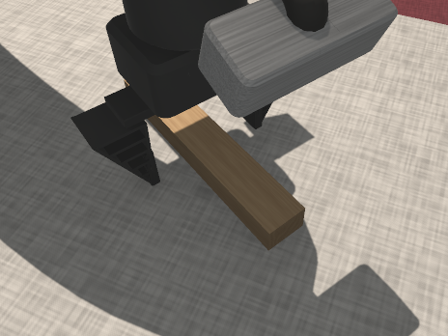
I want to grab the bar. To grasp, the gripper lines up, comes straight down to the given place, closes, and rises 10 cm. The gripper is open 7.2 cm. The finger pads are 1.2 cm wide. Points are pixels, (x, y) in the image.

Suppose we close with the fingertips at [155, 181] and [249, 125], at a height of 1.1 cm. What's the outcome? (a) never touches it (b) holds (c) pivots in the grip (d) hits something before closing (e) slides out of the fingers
b
